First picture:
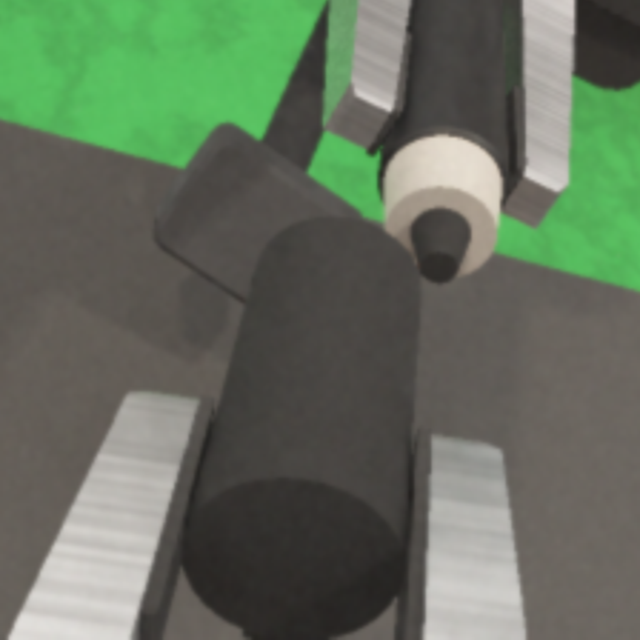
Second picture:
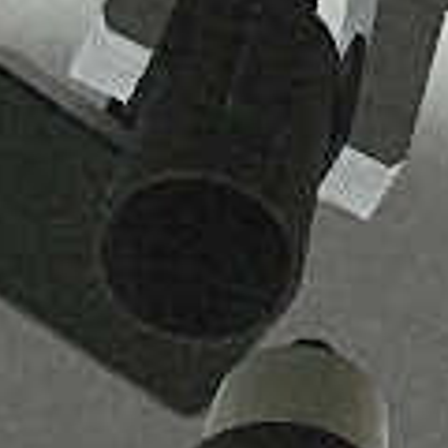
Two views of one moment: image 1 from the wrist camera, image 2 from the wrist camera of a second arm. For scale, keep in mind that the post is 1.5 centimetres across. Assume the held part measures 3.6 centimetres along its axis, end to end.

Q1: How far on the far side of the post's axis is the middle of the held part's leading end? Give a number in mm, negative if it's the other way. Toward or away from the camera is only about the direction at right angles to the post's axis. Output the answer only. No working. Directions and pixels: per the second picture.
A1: -1.5
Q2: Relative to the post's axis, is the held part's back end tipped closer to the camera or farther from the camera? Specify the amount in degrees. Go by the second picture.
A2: farther, 1°
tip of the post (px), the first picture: [439, 268]
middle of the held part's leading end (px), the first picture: [337, 285]
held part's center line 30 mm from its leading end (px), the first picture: [301, 508]
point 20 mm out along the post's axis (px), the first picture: [433, 395]
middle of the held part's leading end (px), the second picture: [196, 259]
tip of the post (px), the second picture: [310, 360]
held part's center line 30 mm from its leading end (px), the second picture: [246, 88]
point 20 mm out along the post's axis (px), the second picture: [335, 219]
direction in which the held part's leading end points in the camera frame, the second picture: [-0.05, 0.39, -0.92]
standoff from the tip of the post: 7.6 mm
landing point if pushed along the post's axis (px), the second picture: [179, 315]
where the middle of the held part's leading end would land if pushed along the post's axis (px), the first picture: [344, 242]
